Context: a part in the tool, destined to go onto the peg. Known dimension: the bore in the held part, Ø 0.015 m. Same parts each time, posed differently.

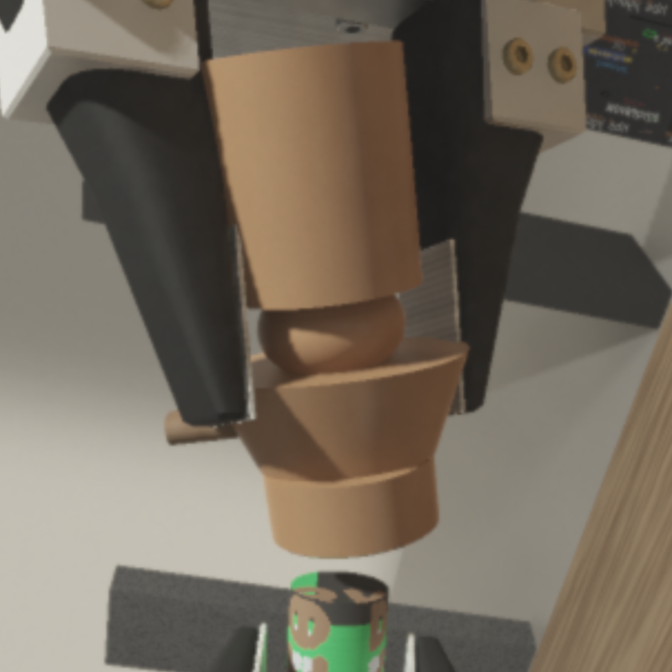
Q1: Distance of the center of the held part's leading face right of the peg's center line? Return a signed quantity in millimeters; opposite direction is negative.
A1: 1.8
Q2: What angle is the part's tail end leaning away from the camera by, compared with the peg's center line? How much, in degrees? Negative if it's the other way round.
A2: -6
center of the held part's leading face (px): (355, 525)
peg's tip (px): (340, 586)
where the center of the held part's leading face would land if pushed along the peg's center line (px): (352, 582)
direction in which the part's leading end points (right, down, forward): [0.10, 0.90, 0.42]

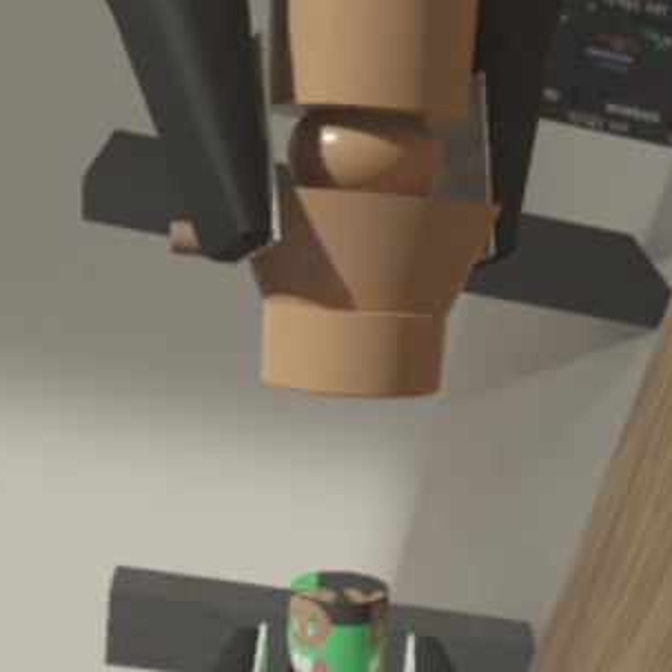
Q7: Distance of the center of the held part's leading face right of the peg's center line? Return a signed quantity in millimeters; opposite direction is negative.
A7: 0.0
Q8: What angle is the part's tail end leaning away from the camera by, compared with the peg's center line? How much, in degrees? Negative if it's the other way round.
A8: 0
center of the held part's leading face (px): (351, 383)
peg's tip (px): (340, 586)
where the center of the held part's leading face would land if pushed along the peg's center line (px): (340, 586)
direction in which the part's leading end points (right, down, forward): [-0.07, 0.94, 0.33]

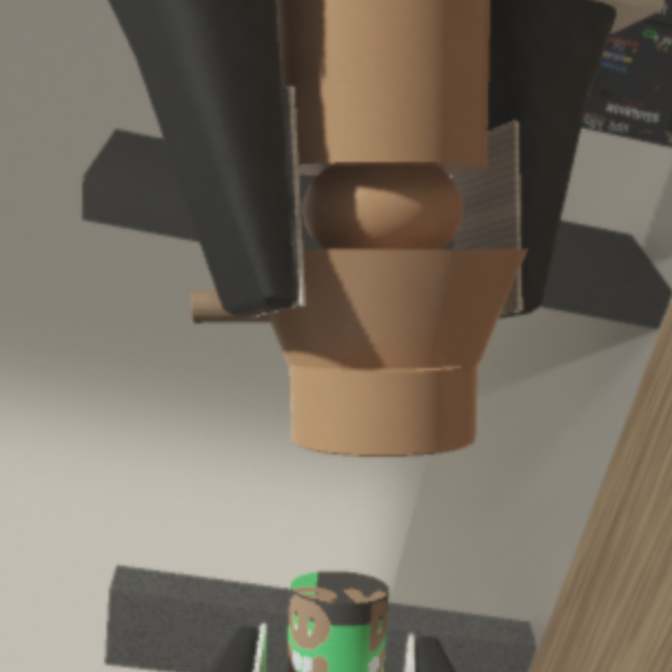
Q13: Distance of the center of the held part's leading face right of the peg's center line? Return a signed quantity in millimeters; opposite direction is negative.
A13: 4.9
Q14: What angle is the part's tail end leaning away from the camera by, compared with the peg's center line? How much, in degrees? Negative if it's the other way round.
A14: 1
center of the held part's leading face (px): (384, 440)
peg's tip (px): (340, 586)
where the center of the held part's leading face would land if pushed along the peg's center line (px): (372, 602)
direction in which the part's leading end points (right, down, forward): [0.00, 0.95, 0.31]

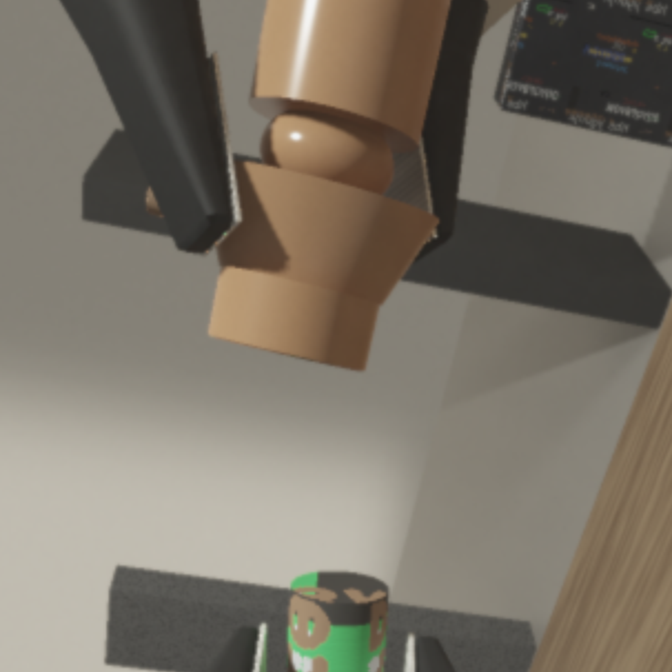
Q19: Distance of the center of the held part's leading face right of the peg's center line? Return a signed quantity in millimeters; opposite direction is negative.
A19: -9.5
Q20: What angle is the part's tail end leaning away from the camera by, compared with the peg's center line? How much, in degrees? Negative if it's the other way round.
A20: 6
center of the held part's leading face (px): (287, 353)
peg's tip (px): (340, 586)
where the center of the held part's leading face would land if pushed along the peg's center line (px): (280, 544)
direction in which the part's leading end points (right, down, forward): [-0.23, 0.95, 0.22]
